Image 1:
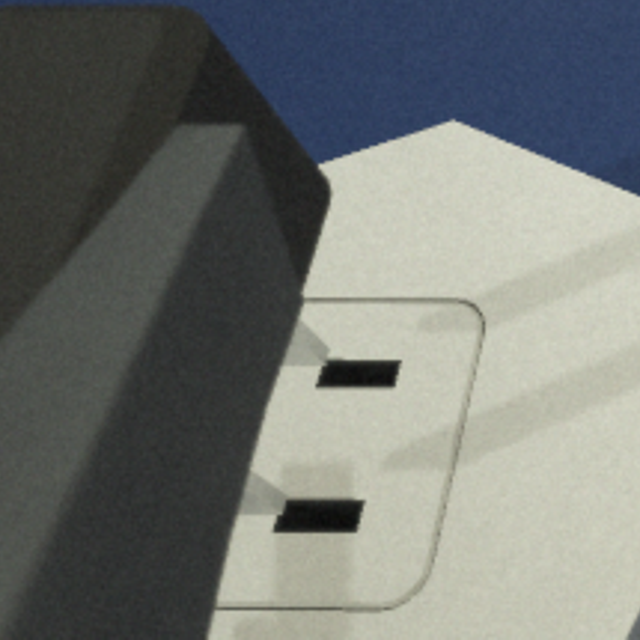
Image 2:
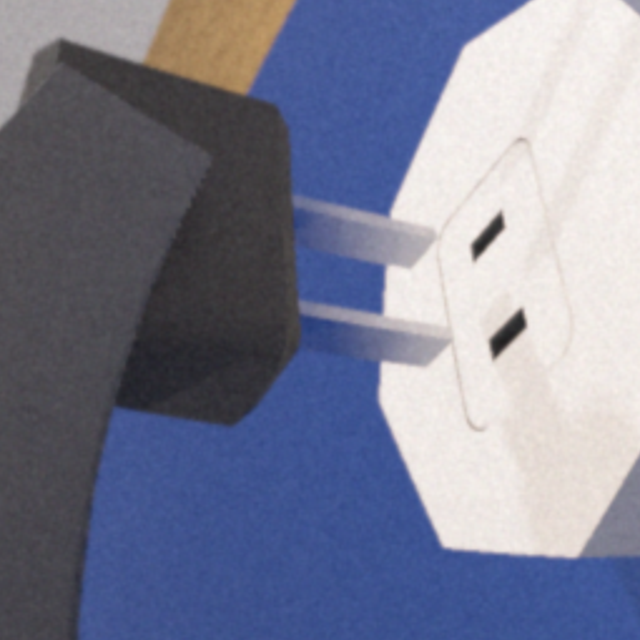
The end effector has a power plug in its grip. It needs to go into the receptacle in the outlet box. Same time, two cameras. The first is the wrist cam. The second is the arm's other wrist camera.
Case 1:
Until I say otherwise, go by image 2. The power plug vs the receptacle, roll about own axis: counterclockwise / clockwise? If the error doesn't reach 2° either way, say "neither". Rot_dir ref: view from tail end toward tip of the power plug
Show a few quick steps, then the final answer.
Across its tip, its midline runs from [425, 244] to [443, 354]
Matched to the receptacle, that would run from [425, 243] to [443, 355]
So it's rolled about 0°
=> neither
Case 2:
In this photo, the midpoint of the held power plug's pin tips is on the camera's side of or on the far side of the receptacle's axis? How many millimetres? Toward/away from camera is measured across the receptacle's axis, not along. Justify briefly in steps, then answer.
Image 2: tip at [433, 297], receptacle at [496, 283]
Image 1: tip at [273, 429], receptacle at [339, 442]
Let g be the gap along the axis, d the offset away from image 2's camera, and s the offset downward in image 2
s ≈ 2.7 mm
In image 2 it looks 6.5 mm out along the axis: 0.87 g + 0.5 d - 0.01 s = 6.5
In image 1 it looks 5.1 mm out along the axis: 0.47 g + 0.88 d + 0.05 s = 5.1
Solving: g = 6.1 mm, d = 2.4 mm
=> 2.4 mm to the far side
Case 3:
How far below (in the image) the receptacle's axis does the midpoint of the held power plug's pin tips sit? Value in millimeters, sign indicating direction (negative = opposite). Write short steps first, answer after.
Tip at [433, 297], receptacle at [496, 283]
Gap along the axis ≈ 6.1 mm
Pushed straight in, it lands at [482, 306]
Its miss has a component of 24.4 px down in the image
Scale that way ≈ 9.05 px/mm
Offset = 24.4 / 9.05 = 2.7 mm
=> +2.7
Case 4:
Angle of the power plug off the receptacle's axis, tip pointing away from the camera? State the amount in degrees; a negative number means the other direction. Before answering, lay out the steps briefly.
If it were straight, the power plug would be seen about 63° from end-on
It's seen about 63° from end-on
Its tail end leans 63 - 63 = 0°
=> 0
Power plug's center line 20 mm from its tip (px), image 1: [170, 348]
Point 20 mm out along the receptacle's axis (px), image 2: [326, 250]
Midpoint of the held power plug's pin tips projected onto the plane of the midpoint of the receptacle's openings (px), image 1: [299, 450]
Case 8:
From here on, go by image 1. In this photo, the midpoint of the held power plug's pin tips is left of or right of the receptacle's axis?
Left
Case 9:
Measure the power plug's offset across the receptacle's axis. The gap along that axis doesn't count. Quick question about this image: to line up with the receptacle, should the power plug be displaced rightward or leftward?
It should be displaced rightward.
